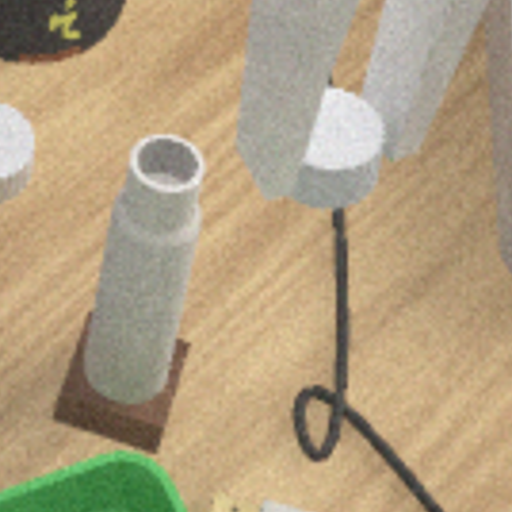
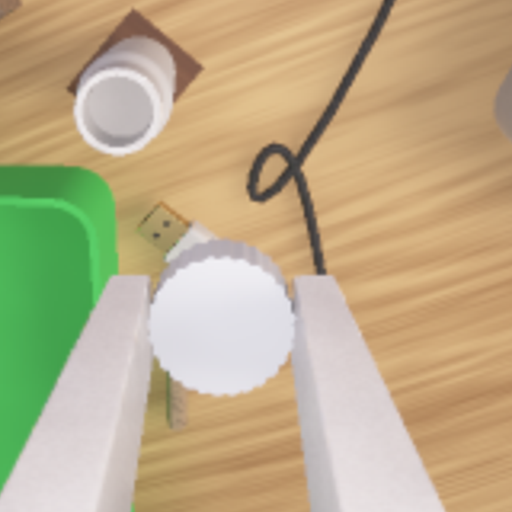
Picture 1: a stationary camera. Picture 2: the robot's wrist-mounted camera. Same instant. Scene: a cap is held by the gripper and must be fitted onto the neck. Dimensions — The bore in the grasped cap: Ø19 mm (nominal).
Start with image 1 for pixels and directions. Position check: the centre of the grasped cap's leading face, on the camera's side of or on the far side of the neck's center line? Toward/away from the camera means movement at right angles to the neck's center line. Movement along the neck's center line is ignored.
camera's side

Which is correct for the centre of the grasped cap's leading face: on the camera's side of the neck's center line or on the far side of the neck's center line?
camera's side

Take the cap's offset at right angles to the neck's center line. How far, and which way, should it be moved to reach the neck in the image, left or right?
34.8 mm left

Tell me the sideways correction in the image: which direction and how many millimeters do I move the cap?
Left, 34.8 mm

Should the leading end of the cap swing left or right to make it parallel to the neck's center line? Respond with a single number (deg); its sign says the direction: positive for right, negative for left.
-4.4

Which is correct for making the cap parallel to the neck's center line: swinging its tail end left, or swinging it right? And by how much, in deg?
right, 4.4°
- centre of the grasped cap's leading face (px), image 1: [322, 167]
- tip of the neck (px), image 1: [167, 162]
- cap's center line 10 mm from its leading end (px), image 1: [327, 136]
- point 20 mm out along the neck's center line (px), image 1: [178, 105]
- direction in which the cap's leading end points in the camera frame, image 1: [0.00, 0.78, 0.62]
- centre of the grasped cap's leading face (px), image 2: [222, 304]
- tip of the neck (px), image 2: [117, 111]
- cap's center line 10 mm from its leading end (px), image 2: [221, 322]
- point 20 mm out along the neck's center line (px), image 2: [108, 128]
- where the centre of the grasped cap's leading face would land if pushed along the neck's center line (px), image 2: [216, 258]
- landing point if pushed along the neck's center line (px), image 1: [303, 241]
